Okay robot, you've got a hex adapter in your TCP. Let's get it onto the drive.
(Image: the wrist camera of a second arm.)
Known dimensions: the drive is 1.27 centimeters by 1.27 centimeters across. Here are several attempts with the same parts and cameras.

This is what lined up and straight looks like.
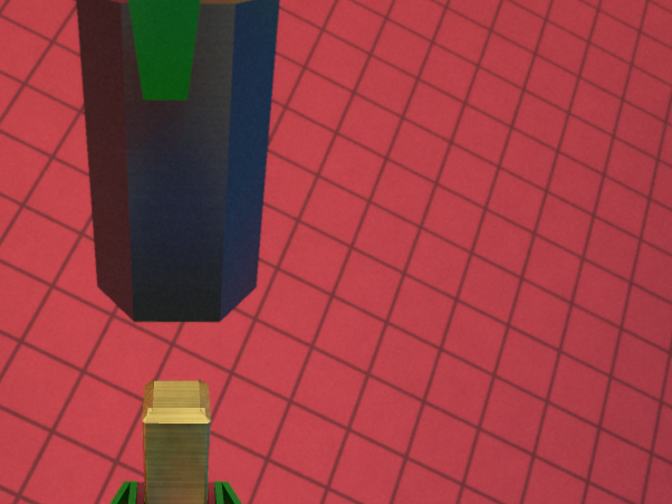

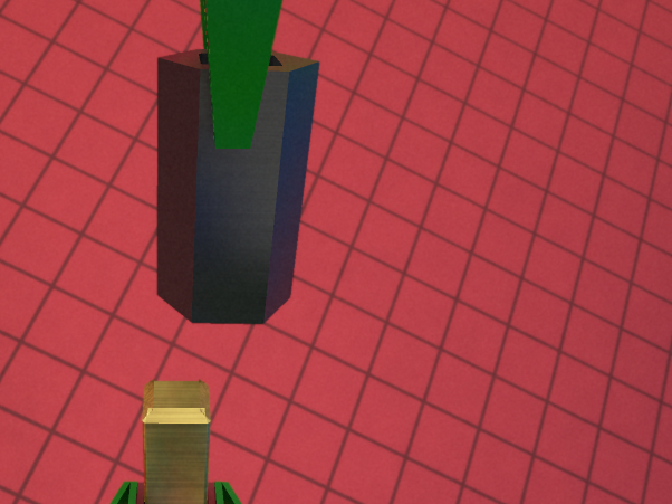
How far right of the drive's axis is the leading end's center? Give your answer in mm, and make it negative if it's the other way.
+9
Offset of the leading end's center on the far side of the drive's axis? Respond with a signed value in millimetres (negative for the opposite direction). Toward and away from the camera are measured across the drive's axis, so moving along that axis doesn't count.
+19
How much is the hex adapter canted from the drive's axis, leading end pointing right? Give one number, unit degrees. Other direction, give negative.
-1
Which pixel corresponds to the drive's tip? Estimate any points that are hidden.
(176, 394)
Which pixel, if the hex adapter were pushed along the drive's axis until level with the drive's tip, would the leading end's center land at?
(221, 343)

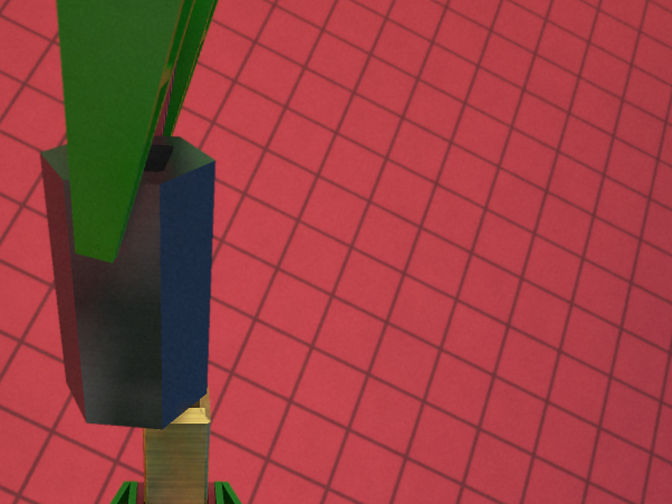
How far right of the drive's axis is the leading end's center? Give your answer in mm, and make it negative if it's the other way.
-8
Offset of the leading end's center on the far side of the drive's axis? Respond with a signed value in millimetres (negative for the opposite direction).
+1
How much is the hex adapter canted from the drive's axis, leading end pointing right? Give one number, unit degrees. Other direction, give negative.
0
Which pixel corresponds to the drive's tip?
(176, 394)
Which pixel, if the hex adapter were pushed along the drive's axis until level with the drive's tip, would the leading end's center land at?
(136, 392)

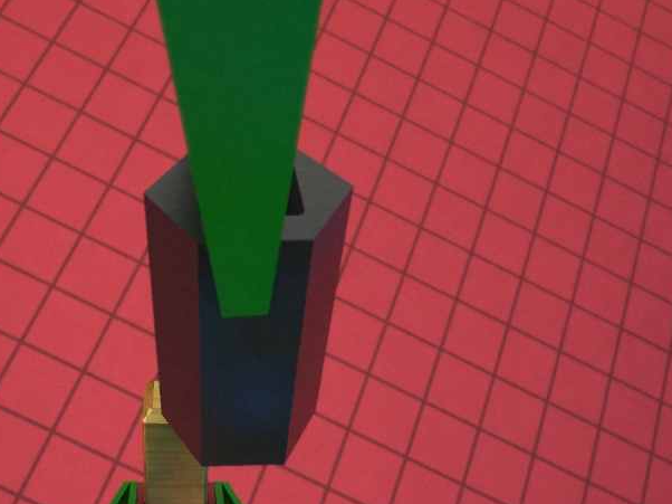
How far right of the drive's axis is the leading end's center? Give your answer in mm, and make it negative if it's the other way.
+11
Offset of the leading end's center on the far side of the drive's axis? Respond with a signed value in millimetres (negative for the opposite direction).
-9
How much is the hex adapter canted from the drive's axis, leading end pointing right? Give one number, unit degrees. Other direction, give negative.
+2
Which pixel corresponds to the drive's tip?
(176, 394)
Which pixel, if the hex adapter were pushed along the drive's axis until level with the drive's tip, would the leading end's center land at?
(237, 426)

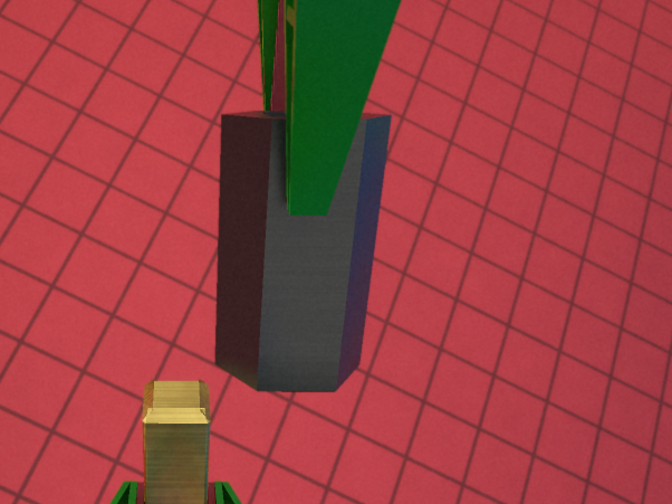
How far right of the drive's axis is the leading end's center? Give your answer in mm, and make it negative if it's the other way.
+20
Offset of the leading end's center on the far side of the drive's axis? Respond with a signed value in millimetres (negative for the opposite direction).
+3
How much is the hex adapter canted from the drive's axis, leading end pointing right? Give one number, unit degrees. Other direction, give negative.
+1
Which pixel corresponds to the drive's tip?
(176, 394)
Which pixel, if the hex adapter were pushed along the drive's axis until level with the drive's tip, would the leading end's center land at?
(284, 390)

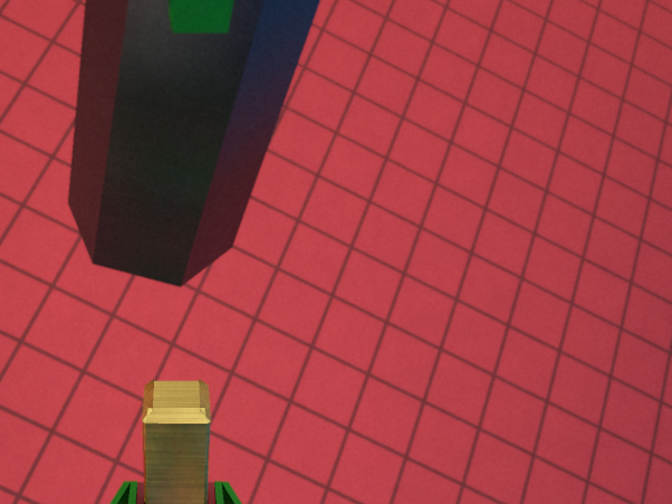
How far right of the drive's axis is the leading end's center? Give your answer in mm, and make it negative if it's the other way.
-4
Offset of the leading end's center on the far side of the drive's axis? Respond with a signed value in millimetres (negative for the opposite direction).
0
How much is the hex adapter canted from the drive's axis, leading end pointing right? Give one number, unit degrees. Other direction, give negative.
-11
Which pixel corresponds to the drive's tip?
(176, 394)
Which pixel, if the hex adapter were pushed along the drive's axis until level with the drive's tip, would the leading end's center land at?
(153, 395)

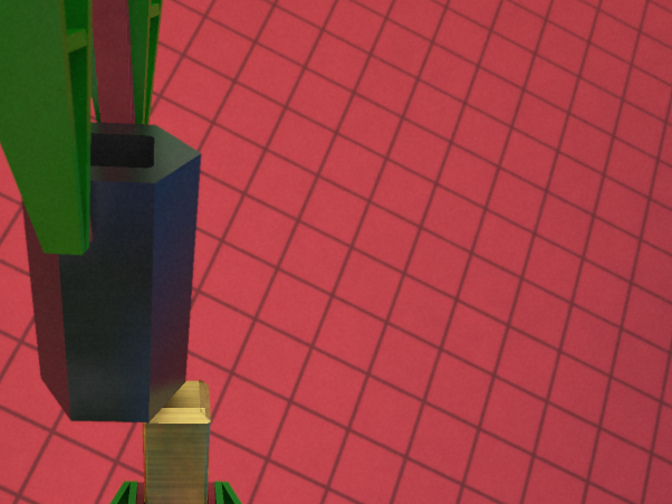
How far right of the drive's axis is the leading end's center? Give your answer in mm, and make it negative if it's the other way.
-12
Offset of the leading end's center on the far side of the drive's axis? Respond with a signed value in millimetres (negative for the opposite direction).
+1
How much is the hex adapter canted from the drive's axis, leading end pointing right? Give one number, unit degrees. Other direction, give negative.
-2
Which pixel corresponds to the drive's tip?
(176, 394)
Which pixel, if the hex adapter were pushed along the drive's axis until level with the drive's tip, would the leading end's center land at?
(114, 393)

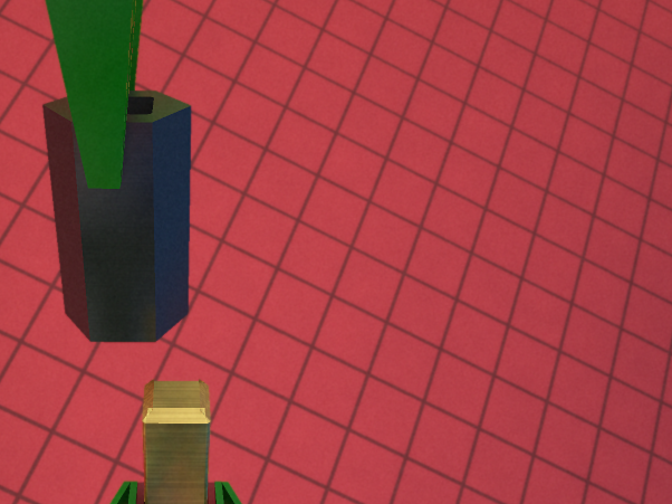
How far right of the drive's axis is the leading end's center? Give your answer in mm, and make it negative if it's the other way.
-10
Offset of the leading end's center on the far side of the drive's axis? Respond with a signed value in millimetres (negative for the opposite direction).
+27
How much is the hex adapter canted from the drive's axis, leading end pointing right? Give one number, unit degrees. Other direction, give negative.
0
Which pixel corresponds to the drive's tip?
(176, 394)
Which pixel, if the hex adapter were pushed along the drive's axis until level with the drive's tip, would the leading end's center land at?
(127, 323)
